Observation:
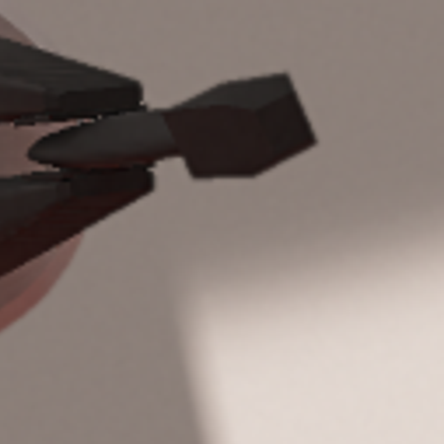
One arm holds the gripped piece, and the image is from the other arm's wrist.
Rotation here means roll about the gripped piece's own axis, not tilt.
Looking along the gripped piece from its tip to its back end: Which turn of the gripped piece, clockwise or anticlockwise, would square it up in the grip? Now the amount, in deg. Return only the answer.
18 deg clockwise
